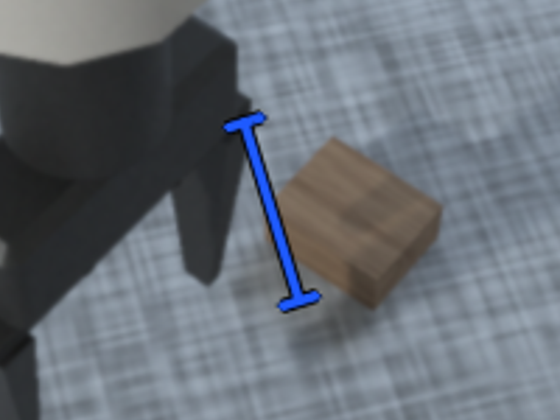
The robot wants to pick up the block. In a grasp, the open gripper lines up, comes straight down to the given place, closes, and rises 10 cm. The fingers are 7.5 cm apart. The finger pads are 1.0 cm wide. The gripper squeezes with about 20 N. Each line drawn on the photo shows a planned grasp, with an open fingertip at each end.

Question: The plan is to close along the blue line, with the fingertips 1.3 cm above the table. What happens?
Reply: It slips out as the fingers close.
